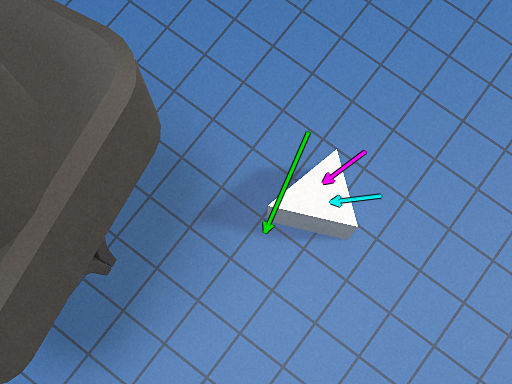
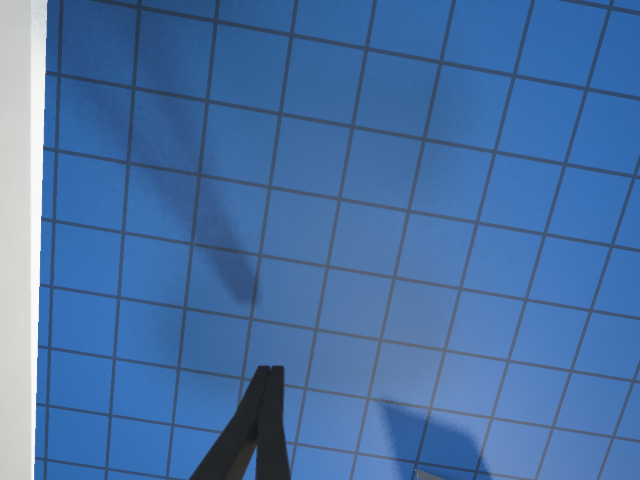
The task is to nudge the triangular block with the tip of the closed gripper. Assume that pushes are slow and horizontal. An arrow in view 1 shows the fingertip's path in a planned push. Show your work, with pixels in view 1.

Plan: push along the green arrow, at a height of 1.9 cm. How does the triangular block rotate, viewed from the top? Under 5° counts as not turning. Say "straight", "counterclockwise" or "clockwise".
Center of mass: (317, 202)
Path: (308, 132) to (265, 231)
Looking along the push, its line passes 1.7 cm right of the center of mass.
Pushing on the right turns it counterclockwise.
Answer: counterclockwise
